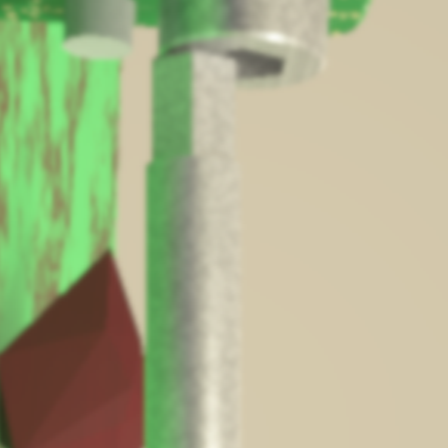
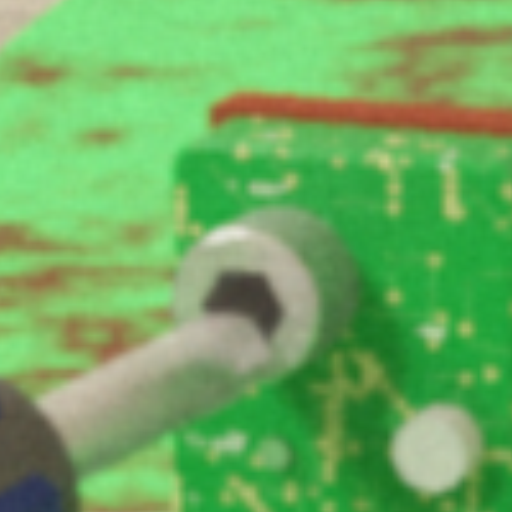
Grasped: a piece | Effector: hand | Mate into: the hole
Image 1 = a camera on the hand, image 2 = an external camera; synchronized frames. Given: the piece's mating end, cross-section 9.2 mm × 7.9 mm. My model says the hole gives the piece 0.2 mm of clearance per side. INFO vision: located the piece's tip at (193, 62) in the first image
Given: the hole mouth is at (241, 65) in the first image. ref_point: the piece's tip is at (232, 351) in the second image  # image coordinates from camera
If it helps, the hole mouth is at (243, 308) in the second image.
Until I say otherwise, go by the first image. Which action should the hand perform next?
Tilt the piece's back end 3 degrees left, pivoting on its leading end. Move the piece 5 mm right and 1 mm away from the camera. Then slide it straight in.
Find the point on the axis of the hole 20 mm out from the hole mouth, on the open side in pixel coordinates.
(232, 272)
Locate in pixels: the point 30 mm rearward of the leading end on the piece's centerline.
(193, 376)
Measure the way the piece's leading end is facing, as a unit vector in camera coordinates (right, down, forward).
[0.00, -1.00, 0.00]
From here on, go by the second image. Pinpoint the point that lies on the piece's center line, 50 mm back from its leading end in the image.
(32, 456)
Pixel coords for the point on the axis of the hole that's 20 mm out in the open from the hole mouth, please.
(167, 355)
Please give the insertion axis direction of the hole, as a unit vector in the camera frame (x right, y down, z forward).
[0.48, -0.24, 0.85]
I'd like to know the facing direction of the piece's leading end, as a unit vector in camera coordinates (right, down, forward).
[0.48, -0.20, 0.86]
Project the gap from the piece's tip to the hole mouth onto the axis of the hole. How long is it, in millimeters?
0 mm
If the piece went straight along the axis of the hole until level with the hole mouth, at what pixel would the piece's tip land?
(233, 351)
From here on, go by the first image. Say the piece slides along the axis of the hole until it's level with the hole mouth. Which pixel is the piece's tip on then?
(193, 59)
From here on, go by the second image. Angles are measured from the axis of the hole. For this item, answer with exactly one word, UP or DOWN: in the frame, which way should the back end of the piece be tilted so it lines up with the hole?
DOWN
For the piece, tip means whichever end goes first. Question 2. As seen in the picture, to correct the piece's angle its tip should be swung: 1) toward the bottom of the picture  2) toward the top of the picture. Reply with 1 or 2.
2
